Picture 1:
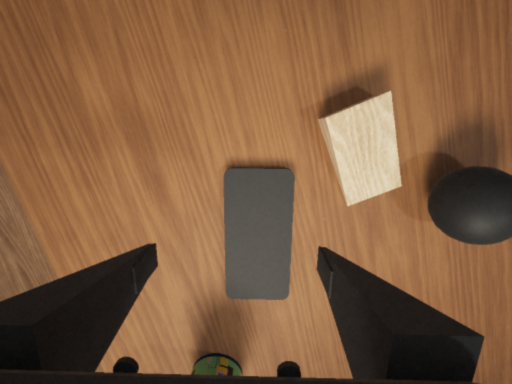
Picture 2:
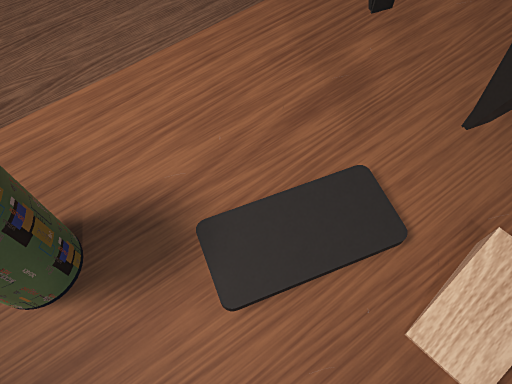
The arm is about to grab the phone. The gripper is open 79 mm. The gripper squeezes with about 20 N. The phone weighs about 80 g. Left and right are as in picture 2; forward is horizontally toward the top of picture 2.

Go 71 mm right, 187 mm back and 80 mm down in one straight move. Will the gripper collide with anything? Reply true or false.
false
